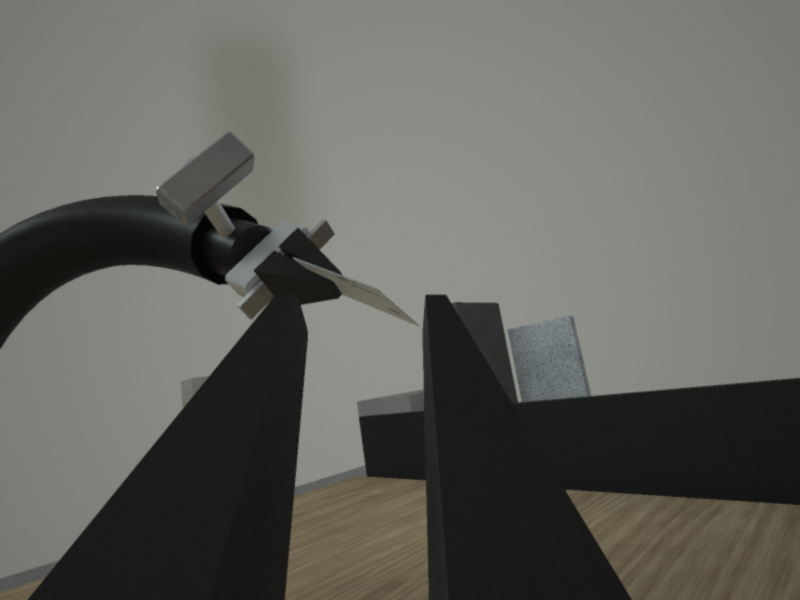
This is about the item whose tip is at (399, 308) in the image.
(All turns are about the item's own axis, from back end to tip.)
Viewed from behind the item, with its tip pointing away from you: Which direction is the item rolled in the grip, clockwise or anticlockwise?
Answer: clockwise

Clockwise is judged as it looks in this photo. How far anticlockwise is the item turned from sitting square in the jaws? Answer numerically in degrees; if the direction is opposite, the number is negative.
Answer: 15

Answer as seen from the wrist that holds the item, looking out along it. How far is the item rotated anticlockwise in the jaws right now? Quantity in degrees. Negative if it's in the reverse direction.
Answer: -15

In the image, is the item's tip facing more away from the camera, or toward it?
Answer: toward

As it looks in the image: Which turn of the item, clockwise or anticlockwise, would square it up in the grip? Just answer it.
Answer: clockwise
